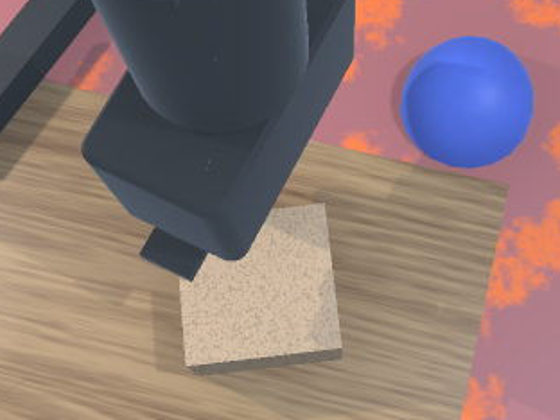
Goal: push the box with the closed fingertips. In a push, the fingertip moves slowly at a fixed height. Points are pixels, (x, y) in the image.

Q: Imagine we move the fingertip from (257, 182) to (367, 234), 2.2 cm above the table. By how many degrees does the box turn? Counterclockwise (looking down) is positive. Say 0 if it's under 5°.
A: -24
